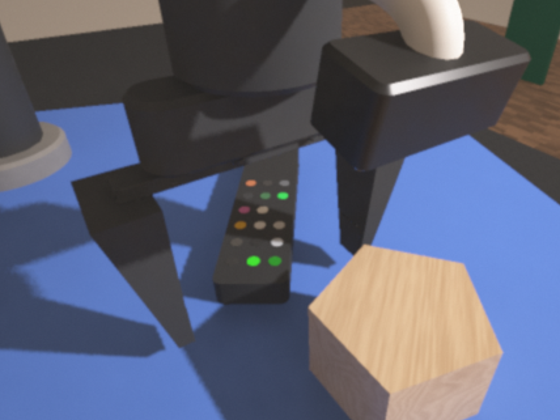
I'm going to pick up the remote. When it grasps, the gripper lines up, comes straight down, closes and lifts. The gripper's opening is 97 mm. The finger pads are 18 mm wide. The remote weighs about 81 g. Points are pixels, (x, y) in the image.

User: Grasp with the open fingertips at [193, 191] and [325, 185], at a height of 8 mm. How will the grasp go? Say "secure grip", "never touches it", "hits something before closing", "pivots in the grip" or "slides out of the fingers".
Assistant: secure grip
